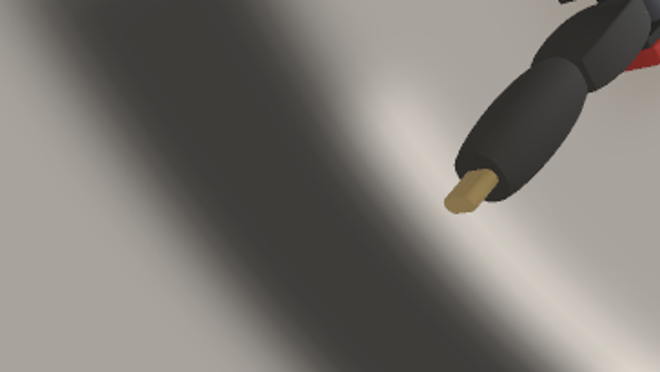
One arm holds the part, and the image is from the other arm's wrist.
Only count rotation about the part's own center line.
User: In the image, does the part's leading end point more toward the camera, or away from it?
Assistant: toward
